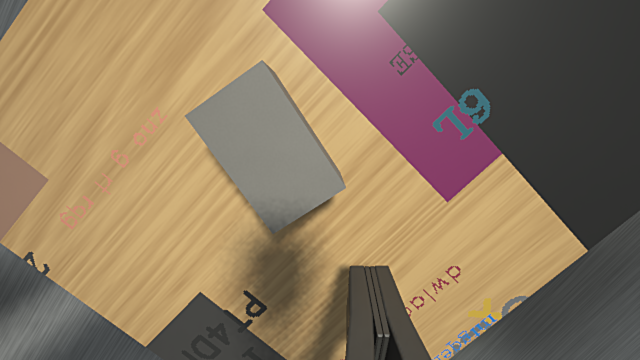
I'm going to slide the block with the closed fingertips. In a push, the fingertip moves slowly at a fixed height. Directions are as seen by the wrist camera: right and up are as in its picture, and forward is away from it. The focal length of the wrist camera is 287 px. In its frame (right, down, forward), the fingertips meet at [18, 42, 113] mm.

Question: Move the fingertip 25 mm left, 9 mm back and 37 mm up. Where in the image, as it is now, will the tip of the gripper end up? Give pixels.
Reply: [302, 193]

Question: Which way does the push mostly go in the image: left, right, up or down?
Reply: up

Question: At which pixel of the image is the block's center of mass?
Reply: [273, 148]

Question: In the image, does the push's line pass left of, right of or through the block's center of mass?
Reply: Through it

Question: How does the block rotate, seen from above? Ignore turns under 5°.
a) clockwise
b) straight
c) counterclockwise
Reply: b
